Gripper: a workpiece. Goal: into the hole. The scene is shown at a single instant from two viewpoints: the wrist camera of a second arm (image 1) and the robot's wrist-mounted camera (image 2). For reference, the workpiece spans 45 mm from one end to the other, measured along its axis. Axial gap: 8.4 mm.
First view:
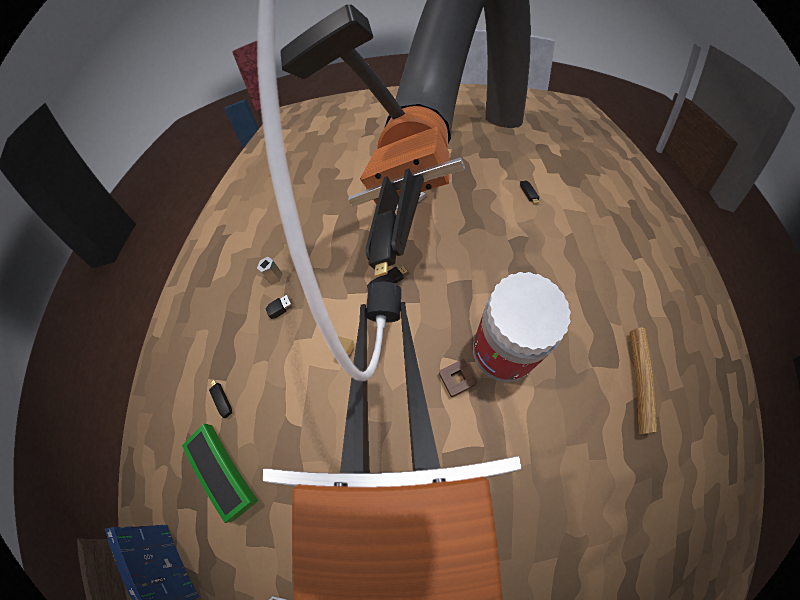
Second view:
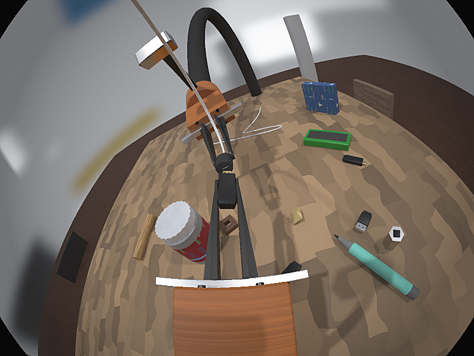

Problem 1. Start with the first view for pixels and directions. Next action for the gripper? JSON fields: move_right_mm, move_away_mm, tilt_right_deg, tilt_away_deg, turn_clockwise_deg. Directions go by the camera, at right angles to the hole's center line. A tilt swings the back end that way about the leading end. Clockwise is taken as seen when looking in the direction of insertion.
{"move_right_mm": 2.0, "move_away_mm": 0.3, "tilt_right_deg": 0, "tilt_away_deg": 0, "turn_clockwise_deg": -30}
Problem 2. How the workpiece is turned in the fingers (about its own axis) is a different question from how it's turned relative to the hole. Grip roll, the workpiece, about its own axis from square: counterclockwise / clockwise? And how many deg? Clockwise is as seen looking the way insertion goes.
Hard to tell from this view: probably between 21.0 deg clockwise and 10.0 deg counterclockwise. A closer look or another angle would help.
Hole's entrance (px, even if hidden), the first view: [383, 288]
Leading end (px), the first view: [380, 274]
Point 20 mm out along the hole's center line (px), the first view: [385, 258]
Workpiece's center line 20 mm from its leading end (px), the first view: [383, 245]
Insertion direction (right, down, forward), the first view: [-0.04, 0.90, -0.43]
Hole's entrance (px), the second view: [225, 168]
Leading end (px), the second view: [226, 171]
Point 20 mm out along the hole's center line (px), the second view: [225, 180]
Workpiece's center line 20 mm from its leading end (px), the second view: [227, 185]
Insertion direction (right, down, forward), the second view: [-0.06, -0.60, 0.80]
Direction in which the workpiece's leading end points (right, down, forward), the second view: [-0.05, -0.60, 0.80]
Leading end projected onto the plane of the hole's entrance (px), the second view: [226, 167]
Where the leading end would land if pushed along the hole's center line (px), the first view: [379, 288]
